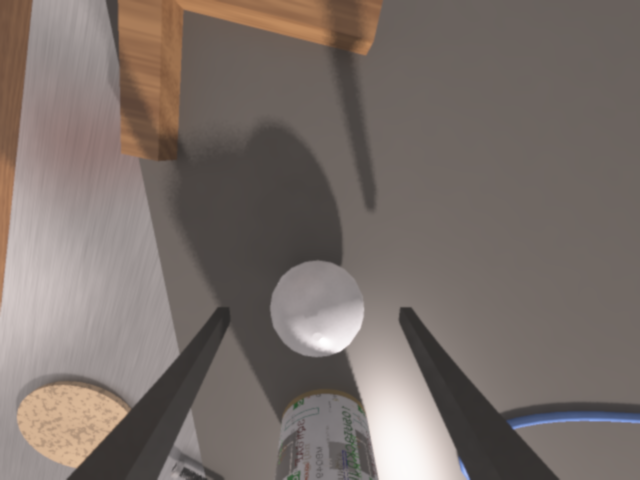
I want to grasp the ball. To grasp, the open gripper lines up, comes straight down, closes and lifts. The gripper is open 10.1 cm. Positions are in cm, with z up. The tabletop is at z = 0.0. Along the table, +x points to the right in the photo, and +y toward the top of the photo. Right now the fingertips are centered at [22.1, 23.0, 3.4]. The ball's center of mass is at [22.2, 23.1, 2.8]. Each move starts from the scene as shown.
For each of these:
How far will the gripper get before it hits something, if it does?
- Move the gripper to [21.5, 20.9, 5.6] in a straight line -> All the way
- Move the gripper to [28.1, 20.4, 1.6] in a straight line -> About 2.8 cm
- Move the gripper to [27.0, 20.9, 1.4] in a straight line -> About 2.9 cm
